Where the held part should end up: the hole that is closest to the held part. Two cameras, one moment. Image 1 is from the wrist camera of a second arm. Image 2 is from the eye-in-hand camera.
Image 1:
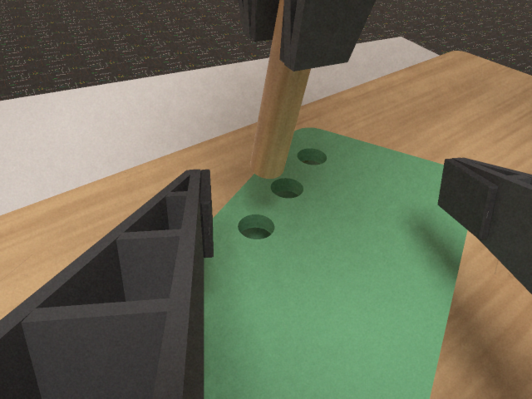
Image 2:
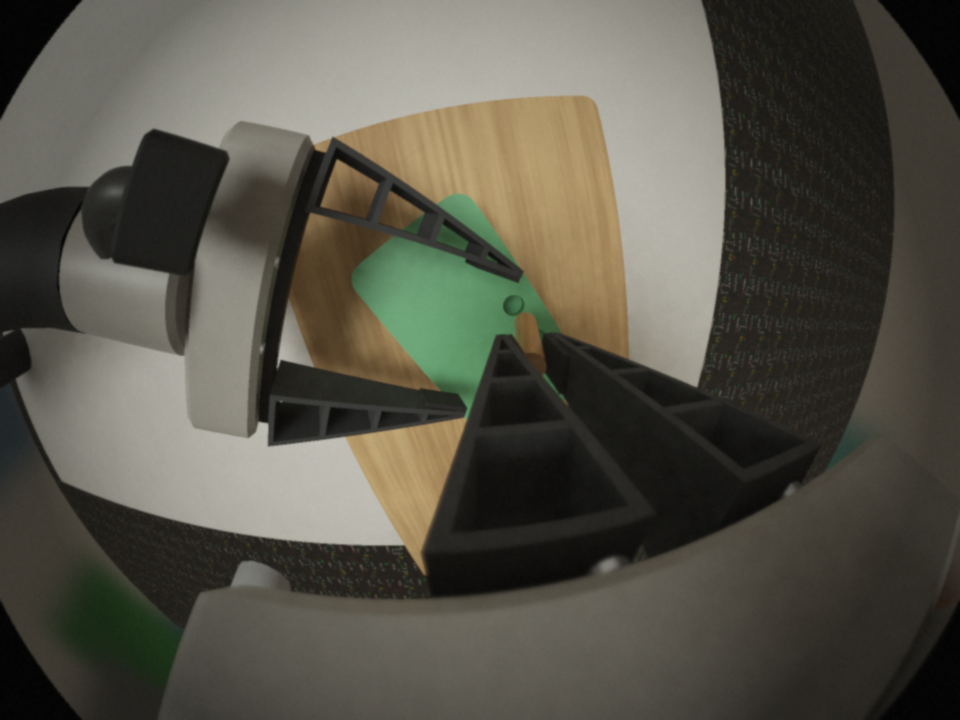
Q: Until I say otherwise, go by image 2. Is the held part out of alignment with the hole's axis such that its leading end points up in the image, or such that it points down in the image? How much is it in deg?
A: 1 degree up
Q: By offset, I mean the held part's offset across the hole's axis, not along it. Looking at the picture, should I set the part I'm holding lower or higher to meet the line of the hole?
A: higher
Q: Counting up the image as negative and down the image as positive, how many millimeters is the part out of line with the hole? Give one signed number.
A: +3.3 mm
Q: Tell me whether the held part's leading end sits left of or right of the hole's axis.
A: right
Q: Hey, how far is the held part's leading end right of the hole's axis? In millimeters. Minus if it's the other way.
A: 0.9
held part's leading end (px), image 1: (267, 166)
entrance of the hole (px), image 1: (256, 226)
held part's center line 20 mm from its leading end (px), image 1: (278, 116)
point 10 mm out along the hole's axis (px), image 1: (257, 204)
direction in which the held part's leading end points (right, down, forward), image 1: [-0.15, 0.64, 0.75]
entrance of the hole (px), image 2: (513, 305)
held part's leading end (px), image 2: (525, 322)
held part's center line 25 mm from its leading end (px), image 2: (527, 338)
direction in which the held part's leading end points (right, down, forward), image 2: [0.09, -0.39, 0.92]
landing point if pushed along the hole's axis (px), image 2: (515, 311)
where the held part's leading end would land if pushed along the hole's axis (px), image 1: (263, 222)
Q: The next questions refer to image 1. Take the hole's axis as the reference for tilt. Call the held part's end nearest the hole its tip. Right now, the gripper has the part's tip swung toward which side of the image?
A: Left
